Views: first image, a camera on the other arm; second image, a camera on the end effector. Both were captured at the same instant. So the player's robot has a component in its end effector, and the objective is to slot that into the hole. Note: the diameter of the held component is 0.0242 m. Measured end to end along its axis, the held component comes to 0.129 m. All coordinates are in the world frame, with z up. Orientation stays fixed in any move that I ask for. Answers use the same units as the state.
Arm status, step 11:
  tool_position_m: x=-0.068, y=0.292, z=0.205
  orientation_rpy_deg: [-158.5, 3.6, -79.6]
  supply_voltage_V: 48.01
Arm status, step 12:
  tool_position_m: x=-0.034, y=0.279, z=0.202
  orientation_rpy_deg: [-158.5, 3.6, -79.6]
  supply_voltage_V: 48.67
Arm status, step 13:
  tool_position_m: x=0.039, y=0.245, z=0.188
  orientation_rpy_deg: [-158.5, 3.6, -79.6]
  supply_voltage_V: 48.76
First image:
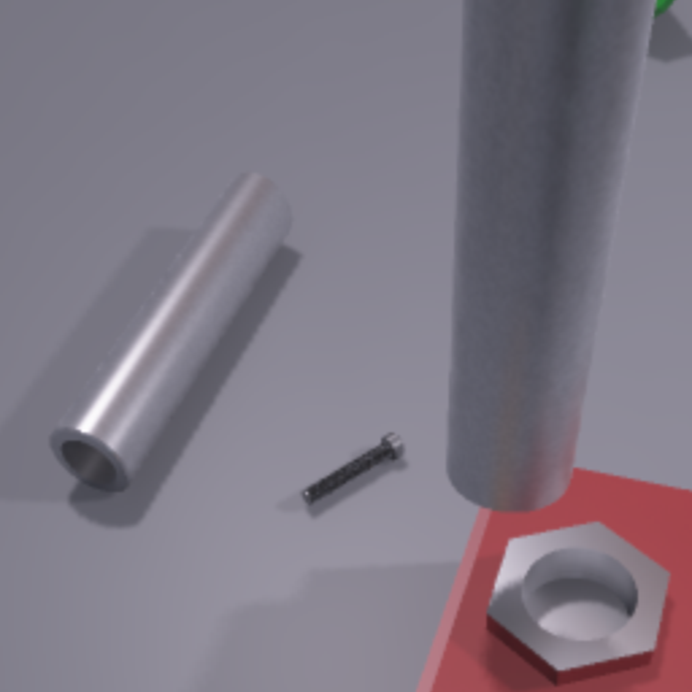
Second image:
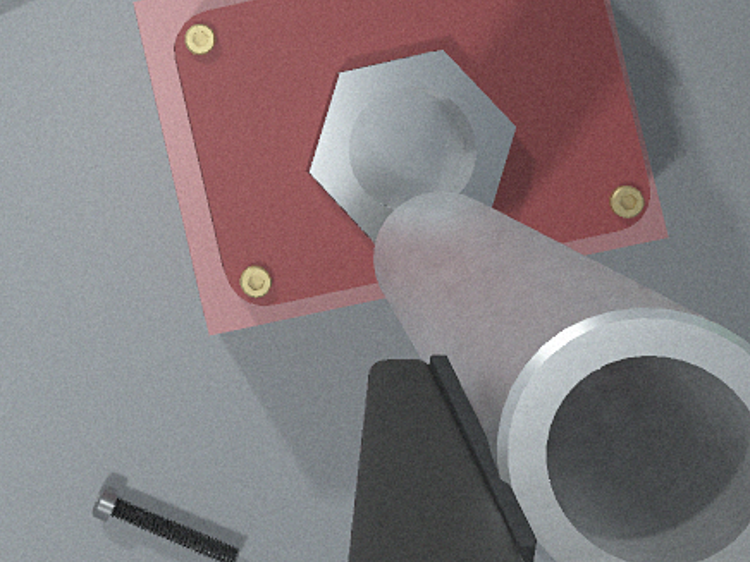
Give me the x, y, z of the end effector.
x=0.039, y=0.245, z=0.188
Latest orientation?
[-158.5, 3.6, -79.6]
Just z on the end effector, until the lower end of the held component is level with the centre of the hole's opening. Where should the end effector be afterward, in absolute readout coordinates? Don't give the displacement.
x=0.039, y=0.245, z=0.161
